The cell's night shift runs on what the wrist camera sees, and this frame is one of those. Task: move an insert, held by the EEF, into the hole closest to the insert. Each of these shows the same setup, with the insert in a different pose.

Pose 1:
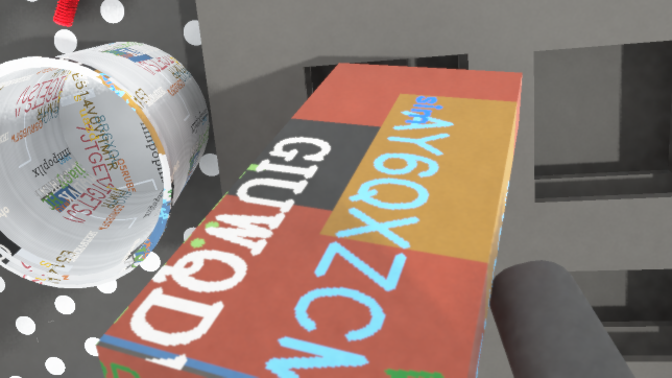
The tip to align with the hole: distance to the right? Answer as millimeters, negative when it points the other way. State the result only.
-8.0
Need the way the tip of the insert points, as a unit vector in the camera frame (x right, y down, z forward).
[0.39, -0.42, 0.82]
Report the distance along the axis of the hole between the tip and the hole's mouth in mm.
14.7 mm

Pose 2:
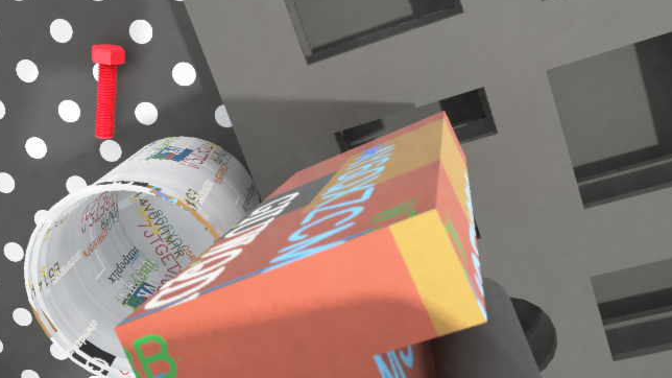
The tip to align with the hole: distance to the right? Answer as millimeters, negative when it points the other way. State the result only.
8.5
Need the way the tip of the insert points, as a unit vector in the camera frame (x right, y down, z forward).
[0.27, -0.11, 0.96]
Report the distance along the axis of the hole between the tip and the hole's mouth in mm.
17.8 mm

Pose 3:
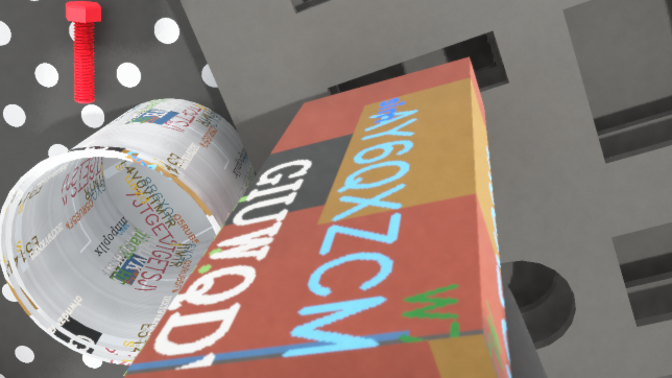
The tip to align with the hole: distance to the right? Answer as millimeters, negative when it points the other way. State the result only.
6.7
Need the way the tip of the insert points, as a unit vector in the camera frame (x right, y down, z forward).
[0.27, -0.36, 0.89]
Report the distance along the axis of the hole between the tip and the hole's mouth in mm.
6.8 mm

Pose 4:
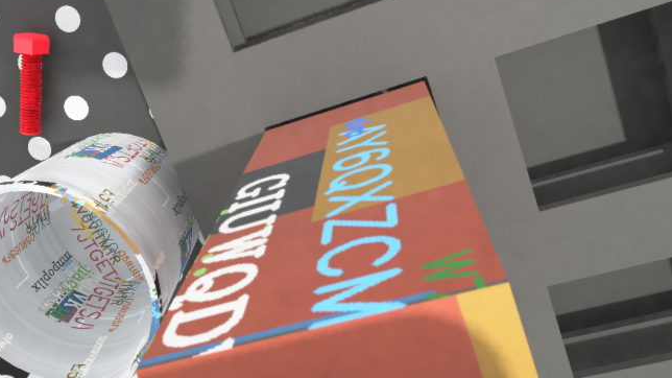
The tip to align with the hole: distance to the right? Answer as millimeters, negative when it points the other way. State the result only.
0.2
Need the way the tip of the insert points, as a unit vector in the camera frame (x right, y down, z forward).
[0.14, -0.26, 0.96]
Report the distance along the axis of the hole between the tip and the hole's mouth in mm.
0.2 mm

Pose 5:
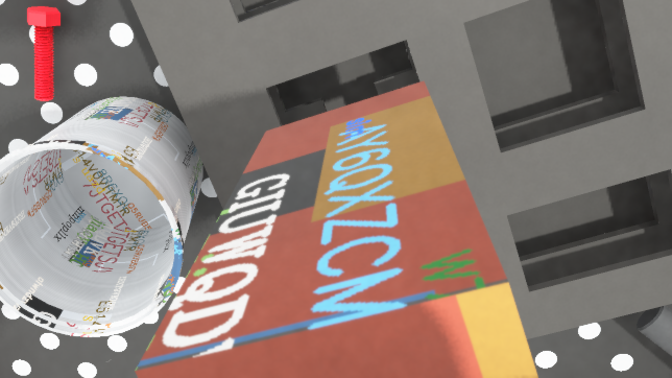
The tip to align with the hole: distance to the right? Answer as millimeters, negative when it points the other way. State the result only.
-0.6
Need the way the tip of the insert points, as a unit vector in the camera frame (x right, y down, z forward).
[0.14, -0.26, 0.96]
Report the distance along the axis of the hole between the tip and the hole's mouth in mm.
26.1 mm

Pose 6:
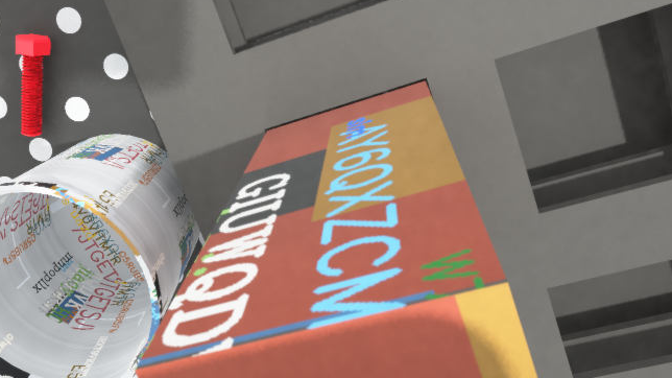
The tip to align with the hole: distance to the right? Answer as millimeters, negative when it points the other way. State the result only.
-0.1
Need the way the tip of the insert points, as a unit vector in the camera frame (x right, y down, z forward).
[0.15, -0.26, 0.95]
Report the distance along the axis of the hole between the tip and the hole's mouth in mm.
0.2 mm

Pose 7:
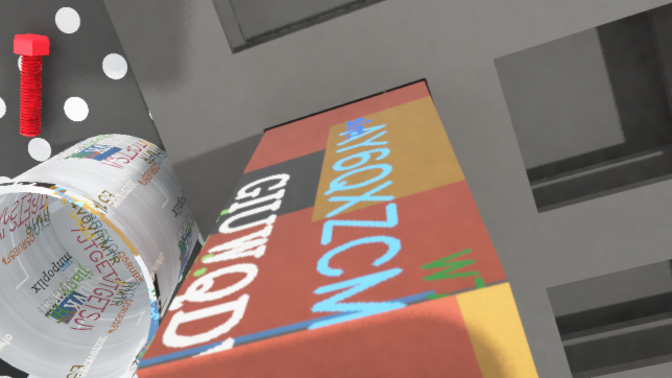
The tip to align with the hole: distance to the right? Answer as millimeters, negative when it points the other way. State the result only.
0.0
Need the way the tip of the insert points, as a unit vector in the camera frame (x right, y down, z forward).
[0.14, -0.26, 0.96]
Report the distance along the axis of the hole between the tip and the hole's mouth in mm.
0.2 mm

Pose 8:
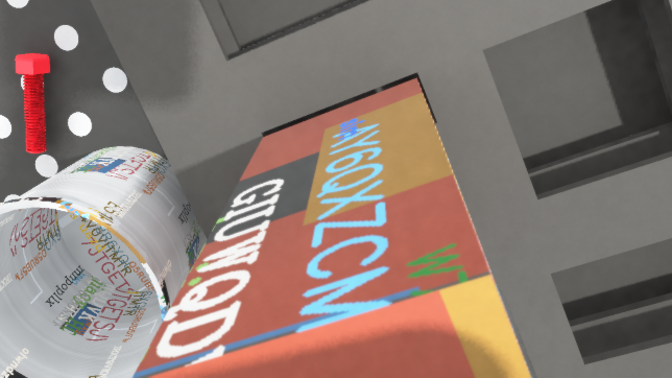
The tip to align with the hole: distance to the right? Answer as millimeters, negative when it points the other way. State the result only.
0.0
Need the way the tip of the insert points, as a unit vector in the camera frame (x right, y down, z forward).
[0.14, -0.26, 0.96]
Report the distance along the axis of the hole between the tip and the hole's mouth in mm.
2.3 mm
